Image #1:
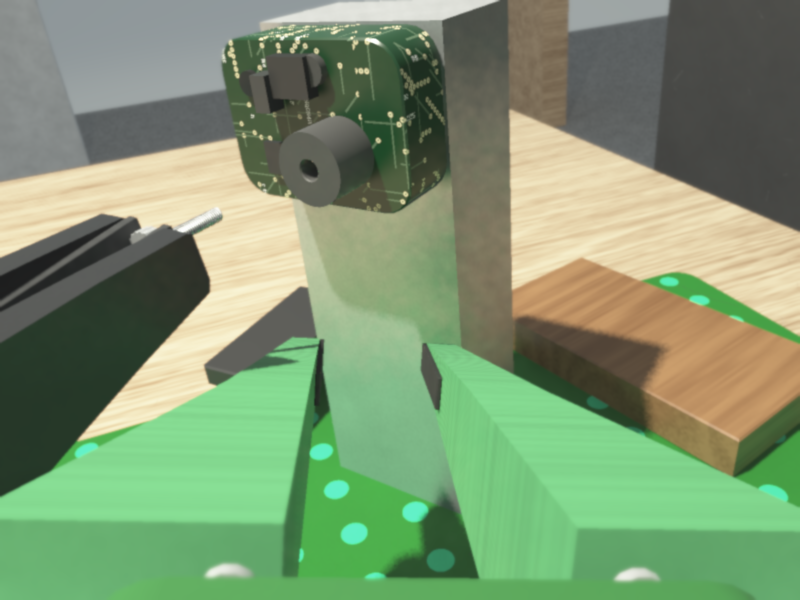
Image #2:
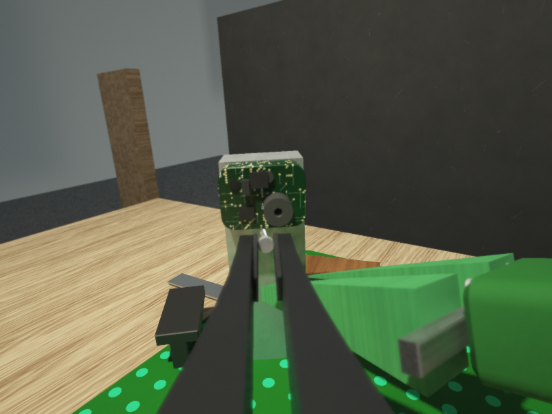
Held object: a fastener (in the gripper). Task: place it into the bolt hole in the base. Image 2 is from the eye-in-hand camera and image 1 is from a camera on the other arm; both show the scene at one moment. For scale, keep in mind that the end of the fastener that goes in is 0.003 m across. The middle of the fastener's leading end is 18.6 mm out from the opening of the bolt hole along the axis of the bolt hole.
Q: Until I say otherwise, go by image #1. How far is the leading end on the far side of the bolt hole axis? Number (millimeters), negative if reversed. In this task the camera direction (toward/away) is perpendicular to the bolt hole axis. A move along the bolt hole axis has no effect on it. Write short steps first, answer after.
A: Image #1: leading end at (217, 214), bolt hole at (308, 170)
Image #2: leading end at (263, 232), bolt hole at (278, 212)
Let g be the gap along the axis, d the offset away from image #1's camera, and s the offset downward in image #1
s ≈ -0.6 mm
In image #1 it looks 19.6 mm out along the axis: 0.71 g + 0.71 d = 19.6
In image #2 it looks -8.8 mm across the axis (right is positive): -0.94 d + 0.34 s = -8.8
Solving: g = 18.5 mm, d = 9.1 mm
Answer: 9.1

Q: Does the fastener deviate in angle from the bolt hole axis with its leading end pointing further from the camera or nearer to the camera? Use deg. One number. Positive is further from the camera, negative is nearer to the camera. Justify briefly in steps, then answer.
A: If it were straight, the fastener would be seen about 53° from end-on
It's seen about 49° from end-on
Its rear end leans 53 - 49 = 4° nearer to the camera, so its leading end points further from the camera
Answer: 4
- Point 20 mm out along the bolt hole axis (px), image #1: (240, 206)
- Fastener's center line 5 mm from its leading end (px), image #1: (199, 223)
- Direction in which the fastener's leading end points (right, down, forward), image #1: [0.48, -0.44, 0.76]
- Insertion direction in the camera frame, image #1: [0.53, -0.46, 0.71]
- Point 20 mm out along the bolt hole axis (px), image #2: (280, 225)
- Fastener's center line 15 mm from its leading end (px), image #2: (265, 242)
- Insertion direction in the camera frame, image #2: [-0.03, -0.30, 0.95]
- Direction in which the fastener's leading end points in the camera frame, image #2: [-0.09, -0.25, 0.96]
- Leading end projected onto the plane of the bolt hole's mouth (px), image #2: (262, 219)
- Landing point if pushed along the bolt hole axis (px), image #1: (280, 182)
